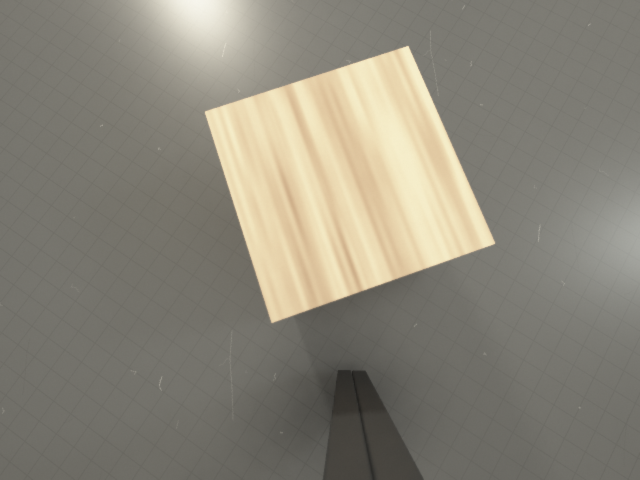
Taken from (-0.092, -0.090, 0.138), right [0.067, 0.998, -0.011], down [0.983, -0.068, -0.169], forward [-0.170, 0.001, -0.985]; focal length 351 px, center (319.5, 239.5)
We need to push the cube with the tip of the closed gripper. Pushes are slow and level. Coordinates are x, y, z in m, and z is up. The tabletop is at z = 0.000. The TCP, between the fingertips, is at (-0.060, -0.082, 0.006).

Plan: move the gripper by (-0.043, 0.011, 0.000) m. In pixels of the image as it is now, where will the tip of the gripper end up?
(370, 265)

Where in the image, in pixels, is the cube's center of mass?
(339, 205)

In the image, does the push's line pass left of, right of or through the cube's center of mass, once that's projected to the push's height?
Right of it

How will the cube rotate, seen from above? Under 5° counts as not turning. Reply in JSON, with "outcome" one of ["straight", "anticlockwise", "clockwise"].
{"outcome": "anticlockwise"}
